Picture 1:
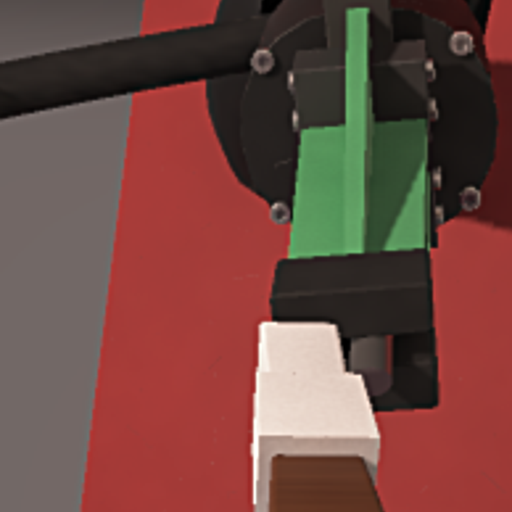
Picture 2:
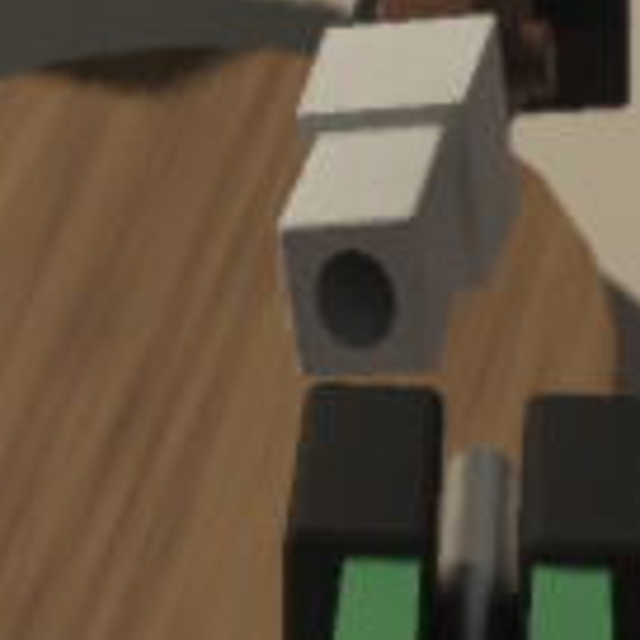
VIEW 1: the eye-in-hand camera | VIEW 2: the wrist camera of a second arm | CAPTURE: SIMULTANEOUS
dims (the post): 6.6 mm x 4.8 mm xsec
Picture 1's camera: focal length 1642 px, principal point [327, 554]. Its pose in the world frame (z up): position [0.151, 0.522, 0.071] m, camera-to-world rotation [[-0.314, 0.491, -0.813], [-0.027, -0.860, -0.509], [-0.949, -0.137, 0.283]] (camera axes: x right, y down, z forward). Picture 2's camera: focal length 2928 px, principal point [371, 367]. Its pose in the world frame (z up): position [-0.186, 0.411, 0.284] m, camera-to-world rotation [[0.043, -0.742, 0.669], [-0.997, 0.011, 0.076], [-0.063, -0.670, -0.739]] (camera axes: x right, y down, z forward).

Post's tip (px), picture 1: [370, 382]
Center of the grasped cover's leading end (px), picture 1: [297, 351]
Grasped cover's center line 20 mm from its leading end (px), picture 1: [307, 421]
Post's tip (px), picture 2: [480, 488]
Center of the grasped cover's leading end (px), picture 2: [355, 300]
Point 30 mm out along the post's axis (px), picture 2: [491, 258]
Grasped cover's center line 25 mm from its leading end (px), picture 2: [406, 163]
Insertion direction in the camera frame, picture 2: [-0.06, 0.53, -0.85]
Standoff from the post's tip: 6.6 mm
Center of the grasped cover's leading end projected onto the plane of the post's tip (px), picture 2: [349, 353]
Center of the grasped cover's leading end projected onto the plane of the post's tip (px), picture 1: [299, 333]

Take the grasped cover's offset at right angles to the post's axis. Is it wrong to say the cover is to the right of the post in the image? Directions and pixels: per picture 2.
Yes

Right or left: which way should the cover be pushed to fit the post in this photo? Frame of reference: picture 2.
It should be pushed to the right.

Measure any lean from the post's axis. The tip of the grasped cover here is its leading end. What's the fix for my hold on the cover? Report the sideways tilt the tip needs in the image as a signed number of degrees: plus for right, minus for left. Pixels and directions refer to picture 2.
5°

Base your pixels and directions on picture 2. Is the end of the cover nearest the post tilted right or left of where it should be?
left

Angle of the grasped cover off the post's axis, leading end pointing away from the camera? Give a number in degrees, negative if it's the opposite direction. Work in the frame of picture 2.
-7

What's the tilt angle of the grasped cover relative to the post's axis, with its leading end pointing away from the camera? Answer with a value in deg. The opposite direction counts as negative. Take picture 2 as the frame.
-7

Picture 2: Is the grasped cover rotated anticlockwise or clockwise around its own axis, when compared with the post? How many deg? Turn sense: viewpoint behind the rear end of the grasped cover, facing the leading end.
10° clockwise

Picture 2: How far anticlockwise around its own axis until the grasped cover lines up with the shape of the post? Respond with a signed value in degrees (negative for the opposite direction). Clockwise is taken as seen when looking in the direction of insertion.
10

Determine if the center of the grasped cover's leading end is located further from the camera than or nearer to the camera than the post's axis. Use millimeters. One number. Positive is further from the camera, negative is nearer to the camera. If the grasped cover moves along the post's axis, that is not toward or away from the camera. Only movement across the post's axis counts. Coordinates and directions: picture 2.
-9.4

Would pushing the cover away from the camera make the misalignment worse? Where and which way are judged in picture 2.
No
